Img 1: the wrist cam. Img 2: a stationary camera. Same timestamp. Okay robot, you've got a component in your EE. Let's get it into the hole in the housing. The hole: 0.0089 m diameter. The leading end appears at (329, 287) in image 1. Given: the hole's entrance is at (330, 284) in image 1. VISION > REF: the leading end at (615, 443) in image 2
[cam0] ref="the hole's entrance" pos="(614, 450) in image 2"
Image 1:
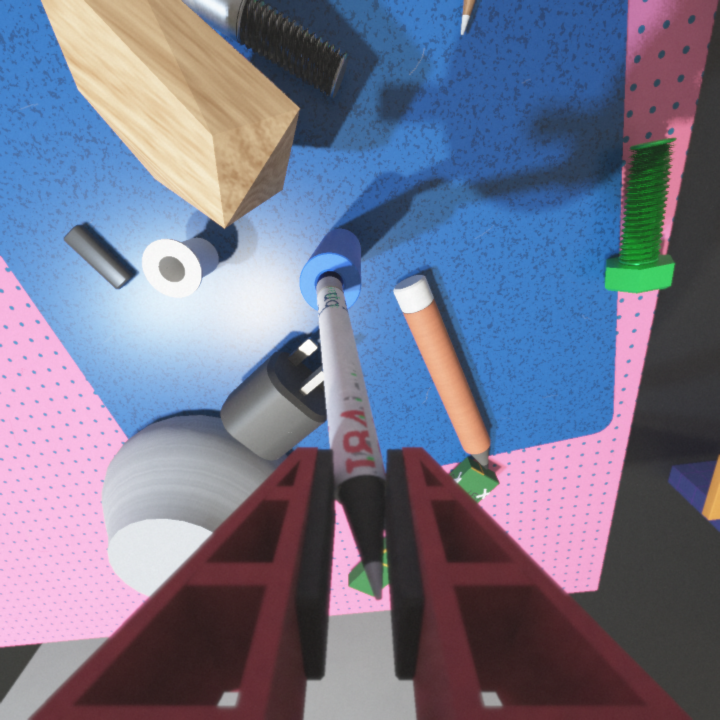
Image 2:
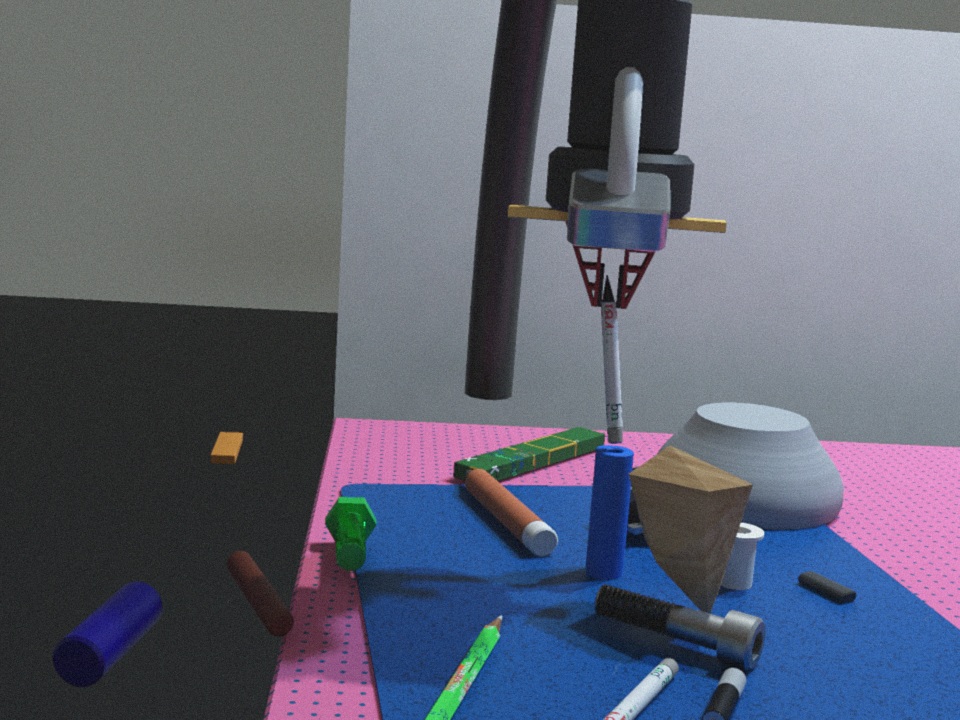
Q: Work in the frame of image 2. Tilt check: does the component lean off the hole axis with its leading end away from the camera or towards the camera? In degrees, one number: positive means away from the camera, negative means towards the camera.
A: -9
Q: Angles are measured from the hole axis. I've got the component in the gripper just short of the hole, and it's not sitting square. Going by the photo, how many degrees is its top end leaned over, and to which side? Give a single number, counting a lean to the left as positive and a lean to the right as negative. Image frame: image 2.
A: 8°
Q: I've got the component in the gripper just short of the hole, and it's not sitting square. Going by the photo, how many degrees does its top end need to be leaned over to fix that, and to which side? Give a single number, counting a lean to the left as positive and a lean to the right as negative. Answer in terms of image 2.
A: -8°
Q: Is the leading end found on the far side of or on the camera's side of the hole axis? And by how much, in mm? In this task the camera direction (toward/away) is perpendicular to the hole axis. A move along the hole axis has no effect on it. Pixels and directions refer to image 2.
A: 0.0 mm
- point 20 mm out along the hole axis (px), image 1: (325, 302)
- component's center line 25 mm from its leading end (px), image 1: (335, 326)
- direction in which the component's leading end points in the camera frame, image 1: [-0.13, -0.57, 0.81]
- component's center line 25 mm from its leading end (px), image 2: (613, 396)
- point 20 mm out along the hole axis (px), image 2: (618, 414)
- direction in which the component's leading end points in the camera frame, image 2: [0.05, 1.00, 0.03]
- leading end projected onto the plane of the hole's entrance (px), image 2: (614, 450)
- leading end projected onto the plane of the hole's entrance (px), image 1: (330, 284)
